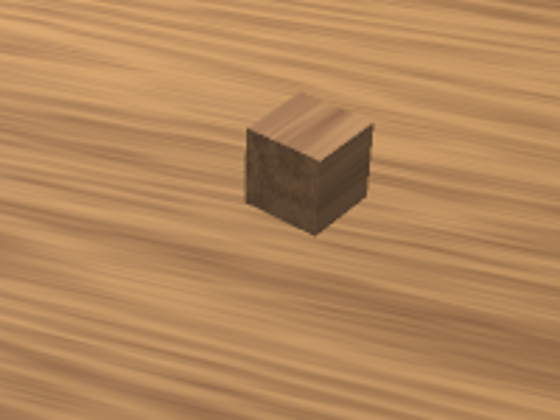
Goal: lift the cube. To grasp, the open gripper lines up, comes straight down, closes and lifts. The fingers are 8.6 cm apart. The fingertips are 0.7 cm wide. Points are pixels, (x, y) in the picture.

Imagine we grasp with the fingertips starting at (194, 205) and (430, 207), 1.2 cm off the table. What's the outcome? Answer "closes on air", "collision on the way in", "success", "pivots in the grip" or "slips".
slips
